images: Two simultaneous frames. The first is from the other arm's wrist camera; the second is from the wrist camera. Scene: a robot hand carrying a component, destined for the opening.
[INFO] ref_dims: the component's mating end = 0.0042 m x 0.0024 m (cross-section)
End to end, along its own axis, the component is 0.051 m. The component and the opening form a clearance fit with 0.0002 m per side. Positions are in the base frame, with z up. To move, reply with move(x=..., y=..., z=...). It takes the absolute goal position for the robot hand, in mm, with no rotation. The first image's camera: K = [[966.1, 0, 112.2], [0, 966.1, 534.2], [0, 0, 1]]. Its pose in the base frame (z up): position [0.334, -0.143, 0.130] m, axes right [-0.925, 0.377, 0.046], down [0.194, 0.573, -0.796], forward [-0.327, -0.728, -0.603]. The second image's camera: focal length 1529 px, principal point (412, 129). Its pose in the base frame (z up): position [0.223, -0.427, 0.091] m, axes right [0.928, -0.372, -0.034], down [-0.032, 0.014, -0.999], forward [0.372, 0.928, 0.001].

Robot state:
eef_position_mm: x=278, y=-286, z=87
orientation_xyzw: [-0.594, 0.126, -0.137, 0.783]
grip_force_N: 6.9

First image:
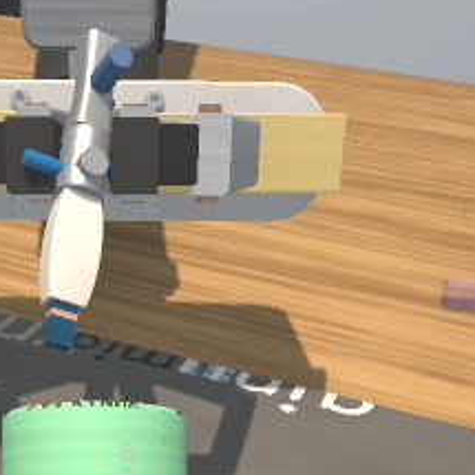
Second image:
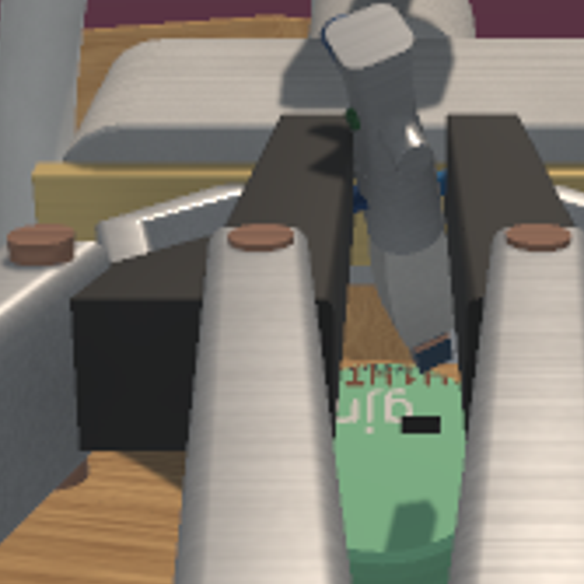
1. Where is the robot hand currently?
x=278, y=-286, z=87
